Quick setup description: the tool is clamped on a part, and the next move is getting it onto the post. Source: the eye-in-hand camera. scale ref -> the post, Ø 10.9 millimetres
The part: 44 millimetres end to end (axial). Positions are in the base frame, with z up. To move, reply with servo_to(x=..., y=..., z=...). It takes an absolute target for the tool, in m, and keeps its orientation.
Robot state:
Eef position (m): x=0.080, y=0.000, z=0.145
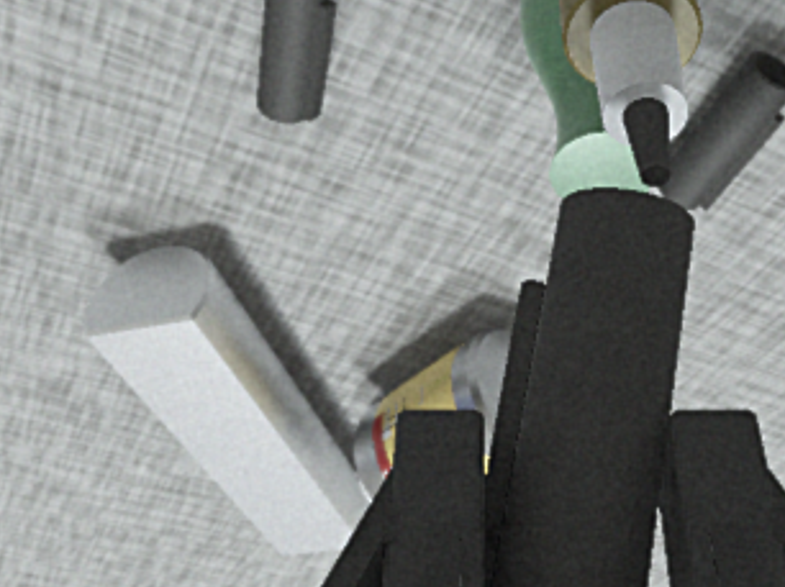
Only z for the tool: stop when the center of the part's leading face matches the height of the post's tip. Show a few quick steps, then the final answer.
Now at x=0.080, y=0.000, z=0.145
Move by x=0.000, y=0.000, z=-0.005
x: 0.080 + 0.000 = 0.080
y: 0.000 + 0.000 = 0.000
z: 0.145 - 0.005 = 0.140
Answer: servo_to(x=0.080, y=0.000, z=0.140)
